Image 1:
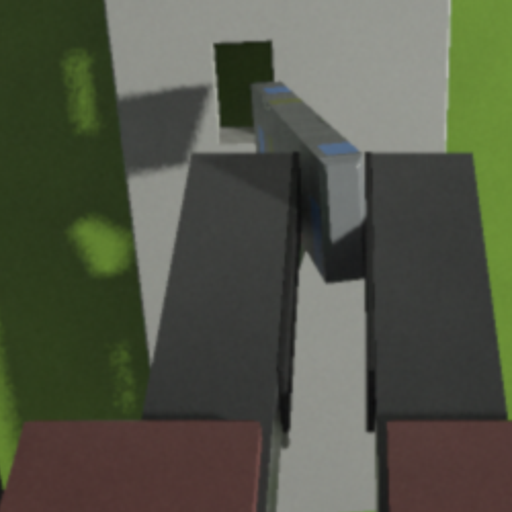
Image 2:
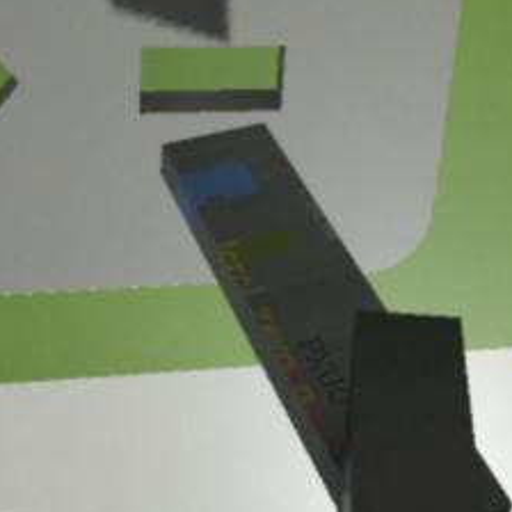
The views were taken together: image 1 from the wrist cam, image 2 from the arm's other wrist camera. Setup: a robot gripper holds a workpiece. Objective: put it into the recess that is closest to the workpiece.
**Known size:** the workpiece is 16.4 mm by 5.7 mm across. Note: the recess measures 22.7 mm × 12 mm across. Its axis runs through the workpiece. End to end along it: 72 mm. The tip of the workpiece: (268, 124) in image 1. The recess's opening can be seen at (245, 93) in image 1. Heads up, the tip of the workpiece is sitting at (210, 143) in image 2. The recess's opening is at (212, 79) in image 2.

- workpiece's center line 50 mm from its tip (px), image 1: (314, 182)
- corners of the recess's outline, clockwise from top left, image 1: (210, 42), (272, 40), (277, 141), (218, 144)
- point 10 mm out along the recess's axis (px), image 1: (244, 116)
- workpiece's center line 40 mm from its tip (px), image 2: (324, 337)
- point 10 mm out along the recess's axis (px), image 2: (217, 112)
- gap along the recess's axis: 11.8 mm
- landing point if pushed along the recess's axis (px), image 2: (205, 103)
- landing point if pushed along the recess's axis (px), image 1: (267, 97)
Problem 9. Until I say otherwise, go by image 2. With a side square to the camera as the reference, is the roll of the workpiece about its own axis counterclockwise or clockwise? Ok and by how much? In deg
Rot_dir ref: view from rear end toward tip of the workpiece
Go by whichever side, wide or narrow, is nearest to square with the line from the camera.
clockwise, 26 degrees
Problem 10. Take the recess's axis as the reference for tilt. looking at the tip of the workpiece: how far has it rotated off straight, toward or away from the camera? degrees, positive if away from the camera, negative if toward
-11°
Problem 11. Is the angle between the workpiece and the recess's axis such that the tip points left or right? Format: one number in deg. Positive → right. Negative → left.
-16
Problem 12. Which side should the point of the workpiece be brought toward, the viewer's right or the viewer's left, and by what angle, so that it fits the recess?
The viewer's right, 16°
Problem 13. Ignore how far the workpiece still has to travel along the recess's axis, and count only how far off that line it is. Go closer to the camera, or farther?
Closer.
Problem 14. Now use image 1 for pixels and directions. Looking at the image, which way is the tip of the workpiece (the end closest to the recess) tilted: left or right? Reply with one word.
left
